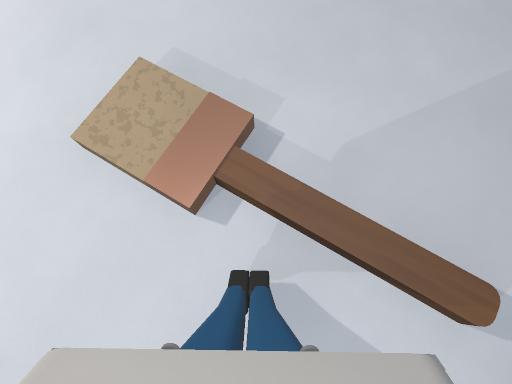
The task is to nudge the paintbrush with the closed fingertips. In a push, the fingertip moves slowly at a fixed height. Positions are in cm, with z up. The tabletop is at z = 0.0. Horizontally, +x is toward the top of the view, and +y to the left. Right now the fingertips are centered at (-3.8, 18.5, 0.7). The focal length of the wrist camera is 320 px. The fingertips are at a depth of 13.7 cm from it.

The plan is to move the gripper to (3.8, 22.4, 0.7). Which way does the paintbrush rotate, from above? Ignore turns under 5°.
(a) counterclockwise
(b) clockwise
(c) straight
b
